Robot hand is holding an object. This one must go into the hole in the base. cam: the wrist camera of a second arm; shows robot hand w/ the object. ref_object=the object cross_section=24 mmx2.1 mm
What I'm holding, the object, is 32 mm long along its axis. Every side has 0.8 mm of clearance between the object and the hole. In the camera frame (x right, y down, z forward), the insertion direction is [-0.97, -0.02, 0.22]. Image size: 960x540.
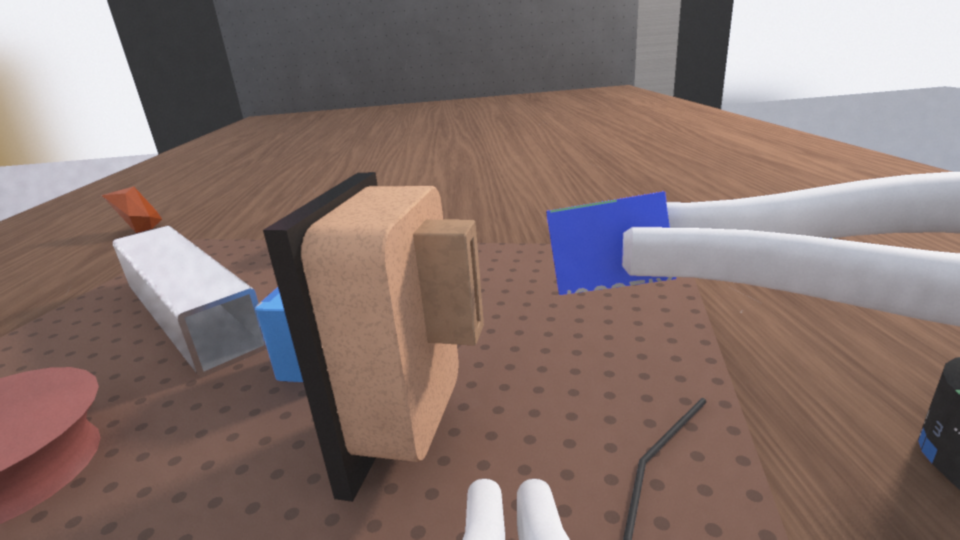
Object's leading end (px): [552, 253]
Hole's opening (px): [475, 283]
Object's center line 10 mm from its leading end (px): [588, 247]
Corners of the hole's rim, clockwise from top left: [473, 237], [480, 321], [477, 327], [470, 242]
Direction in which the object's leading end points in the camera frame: [-0.97, 0.15, 0.17]
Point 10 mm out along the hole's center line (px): [512, 285]
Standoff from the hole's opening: 1.95 cm
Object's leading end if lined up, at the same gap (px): [548, 286]
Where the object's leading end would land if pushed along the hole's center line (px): [485, 251]
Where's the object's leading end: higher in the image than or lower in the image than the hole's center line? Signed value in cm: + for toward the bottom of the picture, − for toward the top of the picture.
-0.90
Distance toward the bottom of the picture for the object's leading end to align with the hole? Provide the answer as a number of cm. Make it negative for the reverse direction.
+0.90
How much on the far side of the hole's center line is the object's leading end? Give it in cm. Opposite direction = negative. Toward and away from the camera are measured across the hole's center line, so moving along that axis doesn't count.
+1.08
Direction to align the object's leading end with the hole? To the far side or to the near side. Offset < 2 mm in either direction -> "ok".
Near side
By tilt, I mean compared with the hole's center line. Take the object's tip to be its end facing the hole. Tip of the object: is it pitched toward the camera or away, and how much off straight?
Toward, 2.9°
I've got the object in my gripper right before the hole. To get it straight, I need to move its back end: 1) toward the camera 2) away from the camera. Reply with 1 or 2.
1
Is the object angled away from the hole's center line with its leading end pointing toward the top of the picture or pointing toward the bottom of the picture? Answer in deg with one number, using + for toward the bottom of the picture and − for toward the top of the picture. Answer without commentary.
+9.9
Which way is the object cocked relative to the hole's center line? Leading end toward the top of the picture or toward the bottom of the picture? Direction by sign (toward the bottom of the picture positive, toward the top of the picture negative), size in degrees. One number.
+9.9
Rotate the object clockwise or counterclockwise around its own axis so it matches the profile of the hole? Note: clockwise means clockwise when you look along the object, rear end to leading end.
Counterclockwise
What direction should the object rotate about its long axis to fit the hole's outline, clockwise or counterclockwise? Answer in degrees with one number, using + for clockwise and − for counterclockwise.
-17.0
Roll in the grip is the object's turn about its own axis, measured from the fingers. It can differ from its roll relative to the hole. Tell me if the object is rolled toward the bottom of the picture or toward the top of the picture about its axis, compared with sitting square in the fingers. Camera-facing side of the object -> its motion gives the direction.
Up
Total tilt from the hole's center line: 10.3°
